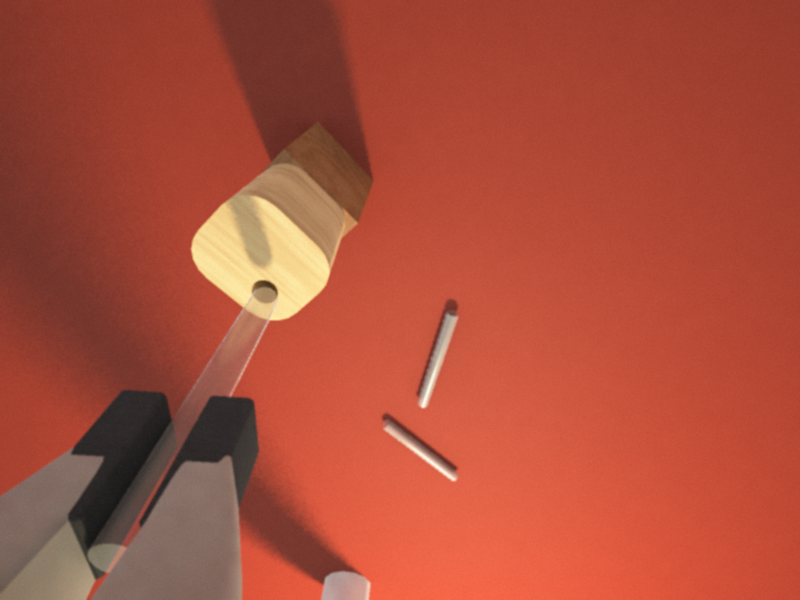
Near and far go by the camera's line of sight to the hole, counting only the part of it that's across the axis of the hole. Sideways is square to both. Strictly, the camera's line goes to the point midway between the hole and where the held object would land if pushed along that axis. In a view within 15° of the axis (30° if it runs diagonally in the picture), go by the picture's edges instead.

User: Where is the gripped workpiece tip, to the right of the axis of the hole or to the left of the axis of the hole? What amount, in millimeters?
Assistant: Right, 1.3 mm

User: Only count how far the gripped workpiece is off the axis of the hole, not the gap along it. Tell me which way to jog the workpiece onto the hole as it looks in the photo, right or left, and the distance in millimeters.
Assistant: Left, 1.3 millimeters

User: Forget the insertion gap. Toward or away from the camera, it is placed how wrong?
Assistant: Too much toward the camera

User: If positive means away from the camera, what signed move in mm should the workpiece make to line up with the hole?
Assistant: +2.5 mm
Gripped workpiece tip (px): [265, 297]
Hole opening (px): [264, 291]
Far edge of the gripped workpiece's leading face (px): [261, 306]
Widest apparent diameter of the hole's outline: 28 px
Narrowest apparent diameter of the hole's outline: 23 px
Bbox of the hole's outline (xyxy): [251, 279, 278, 303]
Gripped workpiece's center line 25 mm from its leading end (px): [242, 339]
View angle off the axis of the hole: 32°
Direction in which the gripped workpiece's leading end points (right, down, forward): [-0.01, -0.48, 0.88]
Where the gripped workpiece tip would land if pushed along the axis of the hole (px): [271, 288]
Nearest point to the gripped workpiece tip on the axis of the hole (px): [259, 301]
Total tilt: 0°
